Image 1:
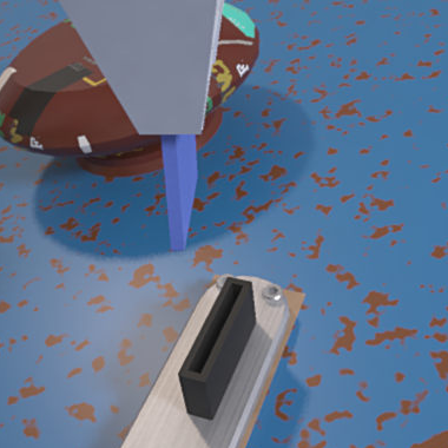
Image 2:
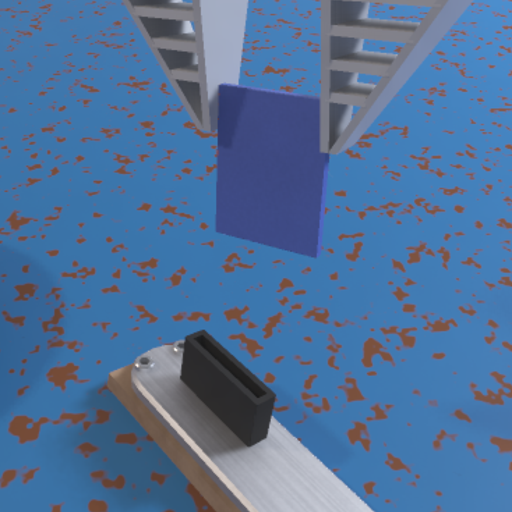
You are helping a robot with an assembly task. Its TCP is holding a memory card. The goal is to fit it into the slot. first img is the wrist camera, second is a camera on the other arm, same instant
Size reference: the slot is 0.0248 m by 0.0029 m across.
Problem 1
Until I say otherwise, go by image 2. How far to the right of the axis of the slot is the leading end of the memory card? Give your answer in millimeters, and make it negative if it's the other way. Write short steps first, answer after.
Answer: Leading end at (266, 243), slot at (228, 364)
Gap along the axis ≈ 37.1 mm
Pushed straight in, it lands at (242, 376)
Its miss has a component of 15.3 px to the right
Scale that way ≈ 4.19 px/mm
Offset = 15.3 / 4.19 = 3.7 mm
Answer: 3.7
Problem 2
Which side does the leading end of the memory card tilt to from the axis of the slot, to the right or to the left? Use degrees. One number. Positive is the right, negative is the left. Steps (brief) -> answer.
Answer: Leading end at (266, 243)
30 mm back along its center line: (274, 101)
If it were straight, that would be at (291, 108)
The difference has a component of 18.0 px to the left
At about 5.25 px/mm, that's 18.0 / 5.25 = 3.4 mm
Its back end leans asin(3.4 / 30) = 7° that way, so its leading end points to the right
Answer: 7
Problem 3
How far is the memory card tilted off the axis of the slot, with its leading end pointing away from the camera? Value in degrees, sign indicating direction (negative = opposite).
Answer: -7
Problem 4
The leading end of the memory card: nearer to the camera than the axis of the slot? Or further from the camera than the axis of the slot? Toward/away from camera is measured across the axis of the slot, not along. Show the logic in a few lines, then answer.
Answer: Image 2: leading end at (266, 243), slot at (228, 364)
Image 1: leading end at (185, 211), slot at (217, 325)
Let g be the gap along the axis, d the offset away from image 2's camera, and s the offset to the right in image 2
s ≈ 3.7 mm
In image 2 it looks 26.0 mm out along the axis: 0.76 g + 0.65 d - 0.01 s = 26.0
In image 1 it looks -2.2 mm across the axis (right is positive): 0.97 d + 0.25 s = -2.2
Solving: g = 37.0 mm, d = -3.2 mm
Answer: nearer
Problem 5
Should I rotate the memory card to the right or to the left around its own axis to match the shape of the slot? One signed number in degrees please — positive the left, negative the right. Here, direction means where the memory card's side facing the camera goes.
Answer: 19
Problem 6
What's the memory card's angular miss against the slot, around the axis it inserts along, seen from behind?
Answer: 19 degrees counterclockwise
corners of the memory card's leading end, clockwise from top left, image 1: (186, 177), (197, 177), (184, 251), (171, 251)
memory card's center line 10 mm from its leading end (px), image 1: (181, 161)
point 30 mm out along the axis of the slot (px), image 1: (200, 222)
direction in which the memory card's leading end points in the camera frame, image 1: [0.00, 0.86, 0.52]
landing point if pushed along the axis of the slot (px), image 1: (209, 343)
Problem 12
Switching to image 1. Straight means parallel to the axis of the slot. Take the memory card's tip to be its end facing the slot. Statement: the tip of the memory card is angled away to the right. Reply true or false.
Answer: false
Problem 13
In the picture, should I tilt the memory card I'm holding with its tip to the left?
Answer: No
